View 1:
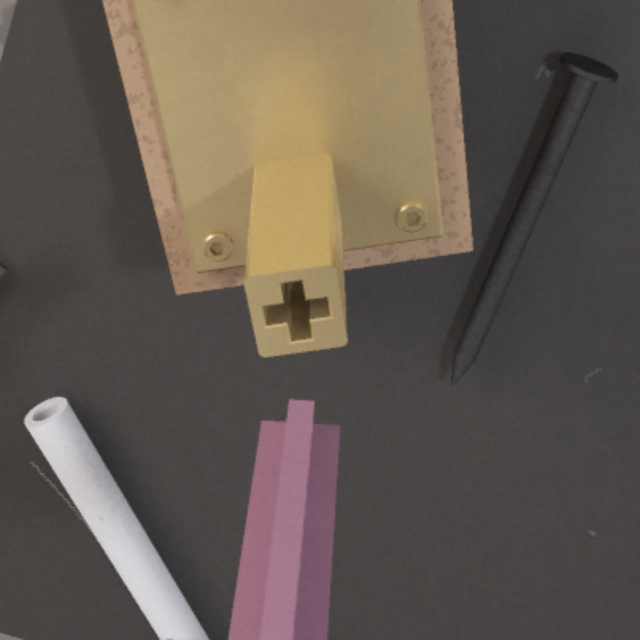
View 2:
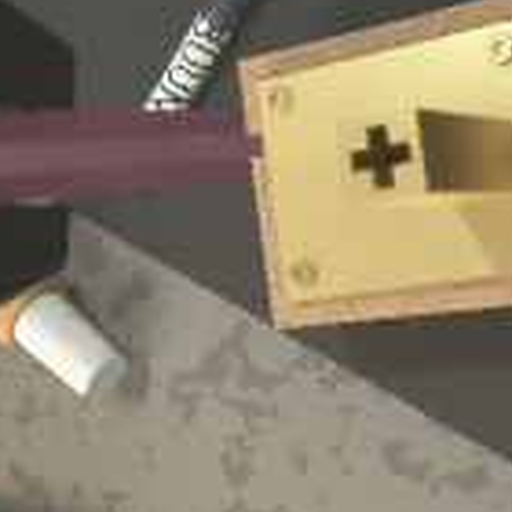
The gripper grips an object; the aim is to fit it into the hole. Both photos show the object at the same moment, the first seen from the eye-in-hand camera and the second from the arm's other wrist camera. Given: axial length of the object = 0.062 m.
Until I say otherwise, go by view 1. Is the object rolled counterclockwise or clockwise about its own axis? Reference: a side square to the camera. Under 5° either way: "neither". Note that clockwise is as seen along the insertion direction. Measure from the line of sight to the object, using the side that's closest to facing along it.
neither
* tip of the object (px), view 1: [300, 430]
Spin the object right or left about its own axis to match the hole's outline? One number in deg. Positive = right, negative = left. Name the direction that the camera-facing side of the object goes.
-11
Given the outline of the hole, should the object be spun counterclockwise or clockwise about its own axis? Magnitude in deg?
11° counterclockwise
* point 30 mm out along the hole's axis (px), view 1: [294, 419]
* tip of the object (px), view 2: [233, 144]
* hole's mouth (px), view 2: [379, 156]
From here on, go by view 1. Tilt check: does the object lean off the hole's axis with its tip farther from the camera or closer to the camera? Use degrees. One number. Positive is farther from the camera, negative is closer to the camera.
-1
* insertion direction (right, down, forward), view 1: [0.01, -0.61, 0.79]
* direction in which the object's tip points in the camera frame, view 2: [0.61, -0.05, 0.79]
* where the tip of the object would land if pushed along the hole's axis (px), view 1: [301, 288]
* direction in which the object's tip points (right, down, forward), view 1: [0.07, -0.61, 0.79]
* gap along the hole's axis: 38.8 mm
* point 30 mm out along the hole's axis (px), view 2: [289, 151]
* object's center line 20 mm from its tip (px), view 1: [290, 528]
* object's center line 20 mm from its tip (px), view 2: [153, 148]
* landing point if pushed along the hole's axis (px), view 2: [356, 151]
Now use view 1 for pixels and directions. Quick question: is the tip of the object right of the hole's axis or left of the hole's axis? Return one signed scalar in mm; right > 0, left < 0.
+0.8
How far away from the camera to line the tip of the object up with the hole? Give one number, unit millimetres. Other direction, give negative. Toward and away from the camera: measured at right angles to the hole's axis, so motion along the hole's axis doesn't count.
+4.1
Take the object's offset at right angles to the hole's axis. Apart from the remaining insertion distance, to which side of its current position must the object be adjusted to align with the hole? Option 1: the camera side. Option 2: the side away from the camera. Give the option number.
2
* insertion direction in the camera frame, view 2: [0.62, 0.01, 0.79]
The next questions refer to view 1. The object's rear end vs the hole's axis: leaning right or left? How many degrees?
3° left
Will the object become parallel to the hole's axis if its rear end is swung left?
no
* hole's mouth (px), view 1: [296, 312]
